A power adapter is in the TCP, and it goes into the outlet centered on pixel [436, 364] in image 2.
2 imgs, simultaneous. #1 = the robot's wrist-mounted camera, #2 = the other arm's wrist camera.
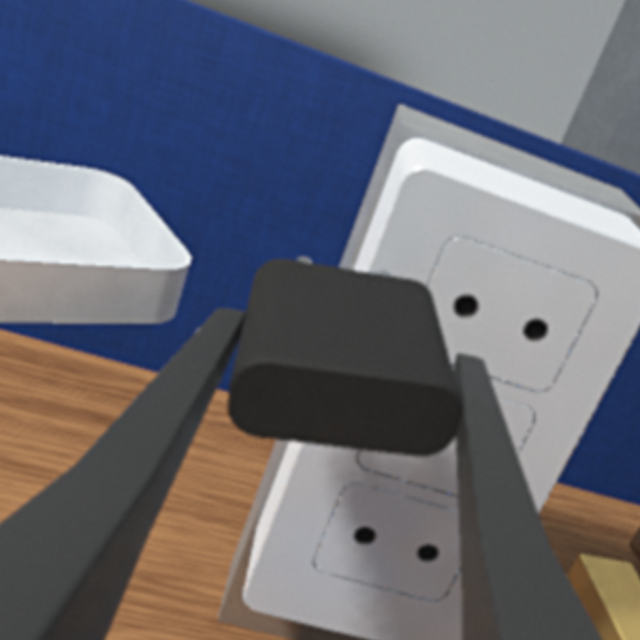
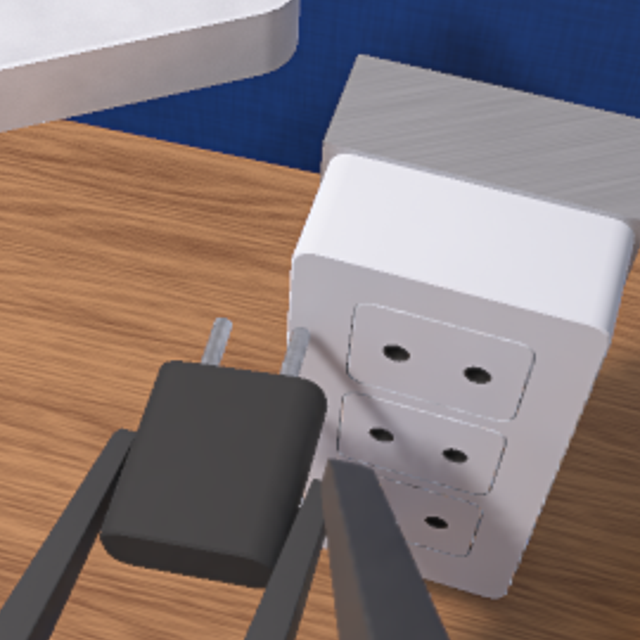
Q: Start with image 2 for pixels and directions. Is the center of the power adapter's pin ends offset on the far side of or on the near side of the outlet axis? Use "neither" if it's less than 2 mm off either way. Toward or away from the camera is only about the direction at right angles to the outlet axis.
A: far side
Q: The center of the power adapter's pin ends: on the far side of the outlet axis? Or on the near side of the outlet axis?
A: far side
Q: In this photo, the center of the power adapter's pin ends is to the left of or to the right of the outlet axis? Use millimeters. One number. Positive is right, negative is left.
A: -40.6
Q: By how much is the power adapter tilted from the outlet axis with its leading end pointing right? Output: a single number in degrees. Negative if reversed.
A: -3
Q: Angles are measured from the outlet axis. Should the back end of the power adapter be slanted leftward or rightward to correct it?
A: It should be slanted leftward.
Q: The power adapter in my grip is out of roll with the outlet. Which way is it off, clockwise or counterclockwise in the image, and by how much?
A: Counterclockwise, by 9°.
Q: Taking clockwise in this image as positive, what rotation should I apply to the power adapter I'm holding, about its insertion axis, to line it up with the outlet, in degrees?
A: +9°
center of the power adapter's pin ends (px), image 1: (342, 271)
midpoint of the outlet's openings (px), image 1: (501, 318)
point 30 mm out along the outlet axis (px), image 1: (519, 376)
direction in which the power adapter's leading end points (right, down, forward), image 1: [-0.10, -0.43, 0.90]
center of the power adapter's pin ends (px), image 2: (262, 326)
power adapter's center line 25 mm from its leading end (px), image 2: (234, 414)
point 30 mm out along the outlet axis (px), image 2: (403, 473)
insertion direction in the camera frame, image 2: [0.32, -0.80, 0.50]
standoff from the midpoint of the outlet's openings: 1.9 mm
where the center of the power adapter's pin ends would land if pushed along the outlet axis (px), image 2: (265, 320)
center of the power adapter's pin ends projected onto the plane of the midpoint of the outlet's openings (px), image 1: (343, 268)
